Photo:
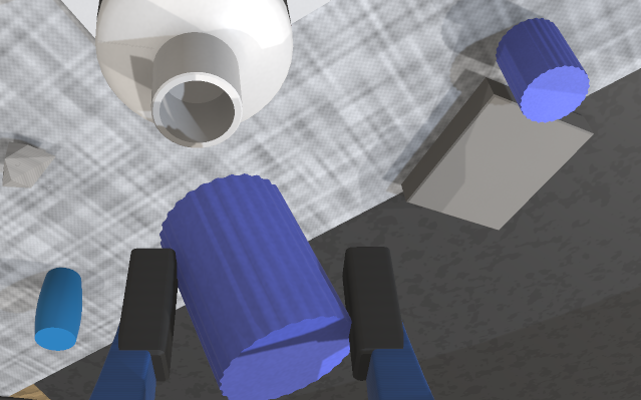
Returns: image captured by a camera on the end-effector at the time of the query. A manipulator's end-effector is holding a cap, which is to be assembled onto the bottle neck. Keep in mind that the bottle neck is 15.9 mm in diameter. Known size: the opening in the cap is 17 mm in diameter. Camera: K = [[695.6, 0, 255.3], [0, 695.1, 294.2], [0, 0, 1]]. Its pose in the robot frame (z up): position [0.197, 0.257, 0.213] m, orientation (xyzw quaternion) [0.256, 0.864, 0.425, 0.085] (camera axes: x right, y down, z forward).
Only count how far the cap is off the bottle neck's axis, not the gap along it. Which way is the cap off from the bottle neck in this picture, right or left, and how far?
Right, 3 mm
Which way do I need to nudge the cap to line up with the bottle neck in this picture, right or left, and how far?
Left, 3 mm
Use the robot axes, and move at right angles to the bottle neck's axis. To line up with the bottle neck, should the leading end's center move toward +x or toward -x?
-x
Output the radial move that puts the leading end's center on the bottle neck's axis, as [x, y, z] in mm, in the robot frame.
[-1.6, -9.2, 0.0]
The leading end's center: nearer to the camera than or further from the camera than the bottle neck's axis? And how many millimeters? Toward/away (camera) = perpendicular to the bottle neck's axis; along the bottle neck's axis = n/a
further, 9 mm
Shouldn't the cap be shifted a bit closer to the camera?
Yes
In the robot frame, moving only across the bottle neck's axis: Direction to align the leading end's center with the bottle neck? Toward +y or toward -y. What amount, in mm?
-y, 9 mm
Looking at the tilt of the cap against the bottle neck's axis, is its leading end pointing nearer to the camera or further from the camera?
nearer
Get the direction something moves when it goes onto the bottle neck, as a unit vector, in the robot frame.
[0.00, 0.00, -1.00]
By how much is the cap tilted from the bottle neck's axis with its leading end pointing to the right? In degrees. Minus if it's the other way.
-18
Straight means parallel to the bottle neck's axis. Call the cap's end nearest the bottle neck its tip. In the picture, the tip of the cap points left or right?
left
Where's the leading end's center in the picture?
(222, 222)
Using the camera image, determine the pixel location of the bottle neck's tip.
(197, 113)
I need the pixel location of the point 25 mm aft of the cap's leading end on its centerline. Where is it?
(280, 343)
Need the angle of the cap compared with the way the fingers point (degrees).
22°
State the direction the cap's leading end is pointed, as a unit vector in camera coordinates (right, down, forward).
[-0.37, -0.77, 0.52]
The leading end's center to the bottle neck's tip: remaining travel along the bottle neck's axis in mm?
18 mm
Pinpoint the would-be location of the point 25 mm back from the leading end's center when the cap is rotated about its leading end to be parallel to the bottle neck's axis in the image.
(229, 345)
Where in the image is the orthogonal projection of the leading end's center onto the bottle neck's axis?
(199, 184)
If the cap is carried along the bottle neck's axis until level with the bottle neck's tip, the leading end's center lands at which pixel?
(218, 151)
